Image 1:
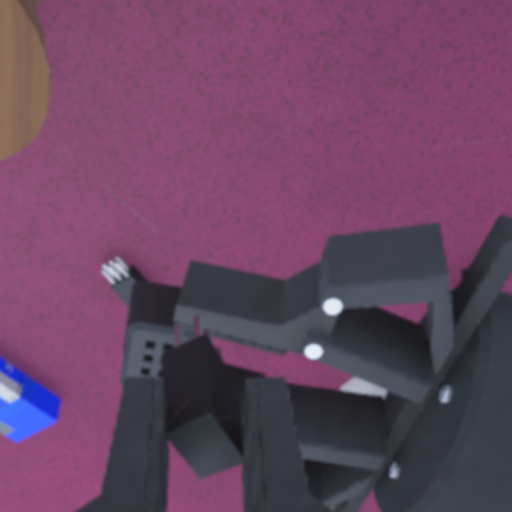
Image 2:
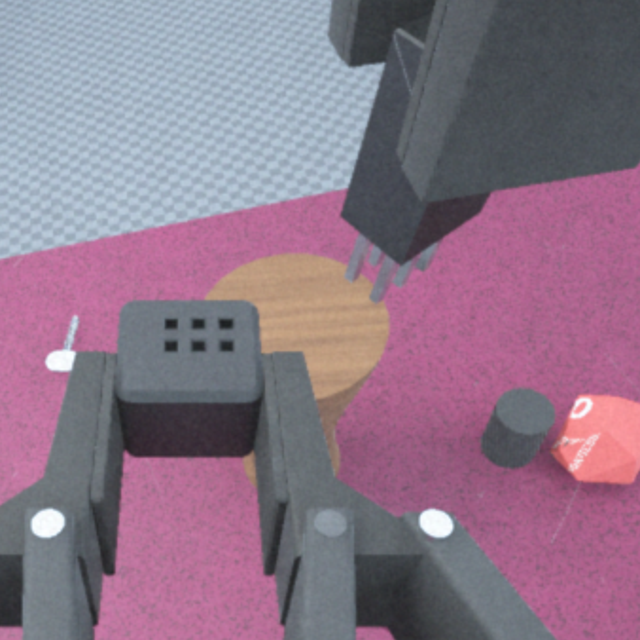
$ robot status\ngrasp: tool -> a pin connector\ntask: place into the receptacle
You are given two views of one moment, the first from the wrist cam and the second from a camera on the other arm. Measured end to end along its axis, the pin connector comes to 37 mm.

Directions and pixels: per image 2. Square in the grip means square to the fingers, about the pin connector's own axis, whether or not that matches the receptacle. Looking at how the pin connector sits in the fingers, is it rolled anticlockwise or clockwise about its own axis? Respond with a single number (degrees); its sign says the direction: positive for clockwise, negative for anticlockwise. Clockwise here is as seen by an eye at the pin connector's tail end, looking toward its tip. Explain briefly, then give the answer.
Across its tip, its midline runs from (371, 259) to (403, 286)
Square in the fingers, that would run from (379, 256) to (394, 289)
So it's rolled about 27° anticlockwise
Answer: -27

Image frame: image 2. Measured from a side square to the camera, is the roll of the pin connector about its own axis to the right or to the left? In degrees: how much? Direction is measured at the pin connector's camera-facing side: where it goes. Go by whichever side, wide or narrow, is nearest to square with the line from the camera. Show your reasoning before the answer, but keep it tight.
Across its tip, its midline runs from (371, 259) to (403, 286)
Square to the camera, that would run from (365, 265) to (408, 279)
So it's rolled about 27° to the left
Answer: 27 degrees left

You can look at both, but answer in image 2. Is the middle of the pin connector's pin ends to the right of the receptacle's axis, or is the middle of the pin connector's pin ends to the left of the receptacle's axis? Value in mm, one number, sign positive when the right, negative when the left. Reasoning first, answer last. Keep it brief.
Tip at (386, 272), receptacle at (199, 334)
Gap along the axis ≈ 22.8 mm
Pushed straight in, it lands at (355, 363)
Its miss has a component of 159.5 px to the right
Scale that way ≈ 5.57 px/mm
Offset = 159.5 / 5.57 = 28.6 mm
Answer: 28.6

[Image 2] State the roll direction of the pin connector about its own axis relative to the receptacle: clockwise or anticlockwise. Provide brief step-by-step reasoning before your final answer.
Across its tip, its midline runs from (371, 259) to (403, 286)
Matched to the receptacle, that would run from (383, 255) to (390, 289)
So it's rolled about 39° anticlockwise
Answer: Anticlockwise

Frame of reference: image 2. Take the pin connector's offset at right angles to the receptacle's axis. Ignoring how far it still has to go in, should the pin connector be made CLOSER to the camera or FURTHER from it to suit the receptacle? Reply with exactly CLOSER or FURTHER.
FURTHER

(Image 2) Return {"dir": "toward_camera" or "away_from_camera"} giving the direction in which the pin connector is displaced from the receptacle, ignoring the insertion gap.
{"dir": "toward_camera"}

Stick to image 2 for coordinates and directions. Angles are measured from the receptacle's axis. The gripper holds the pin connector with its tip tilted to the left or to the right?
The tip is tilted to the left.
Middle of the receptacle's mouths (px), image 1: (156, 360)
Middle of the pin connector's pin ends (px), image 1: (198, 338)
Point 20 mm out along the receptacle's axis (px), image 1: (154, 408)
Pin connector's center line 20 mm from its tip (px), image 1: (202, 393)
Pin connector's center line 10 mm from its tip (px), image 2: (407, 222)
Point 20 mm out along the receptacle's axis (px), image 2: (200, 253)
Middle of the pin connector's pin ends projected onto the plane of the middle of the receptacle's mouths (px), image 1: (197, 283)
